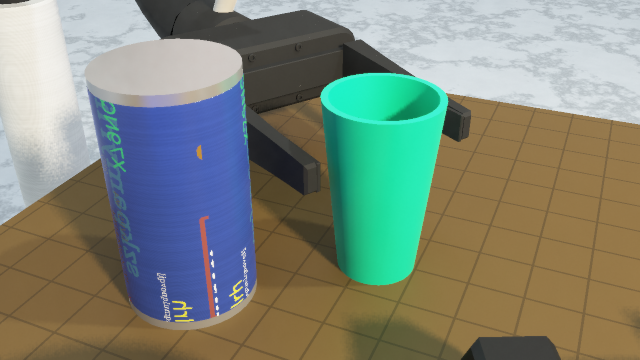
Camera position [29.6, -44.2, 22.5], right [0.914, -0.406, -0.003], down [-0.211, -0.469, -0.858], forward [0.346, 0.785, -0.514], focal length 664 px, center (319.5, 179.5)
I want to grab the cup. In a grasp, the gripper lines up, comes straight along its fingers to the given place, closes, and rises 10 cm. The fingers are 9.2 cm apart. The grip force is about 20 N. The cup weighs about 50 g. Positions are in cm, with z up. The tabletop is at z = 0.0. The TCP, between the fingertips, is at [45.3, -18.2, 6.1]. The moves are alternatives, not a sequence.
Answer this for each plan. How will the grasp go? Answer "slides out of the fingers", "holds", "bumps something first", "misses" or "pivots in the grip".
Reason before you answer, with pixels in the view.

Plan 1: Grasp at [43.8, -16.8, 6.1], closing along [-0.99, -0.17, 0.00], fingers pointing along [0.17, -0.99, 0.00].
Open fingertips: [279, 171] and [421, 125]
Their height above the table: 6.1 cm
Way in: clear.
The fingers overlap it by 0.6 cm from their tips.
They meet a corner or a slope.
That's too steep for friction to hold.
Answer: slides out of the fingers

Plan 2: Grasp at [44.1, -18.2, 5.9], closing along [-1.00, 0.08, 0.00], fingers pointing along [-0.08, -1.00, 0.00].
Open fingertips: [288, 177] and [454, 147]
Their height above the table: 5.9 cm
Way in: clear.
The fingers overlap it by 2.0 cm from their tips.
Width at the pads: 5.1 cm
Once gripped, the pads press on it about 20° from head-on.
Weight: about 50 g
Center of mass: [379, 186]
The pads can hold that.
Answer: holds

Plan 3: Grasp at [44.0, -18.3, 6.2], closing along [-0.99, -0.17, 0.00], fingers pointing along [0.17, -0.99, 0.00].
Open fingertips: [296, 184] and [441, 135]
Their height above the table: 6.2 cm
Way in: clear.
The fingers overlap it by 2.2 cm from their tips.
Width at the pads: 5.2 cm
Once gripped, the pads press on it about 10° from head-on.
Weight: about 50 g
Center of mass: [379, 186]
The pads can hold that.
Answer: holds
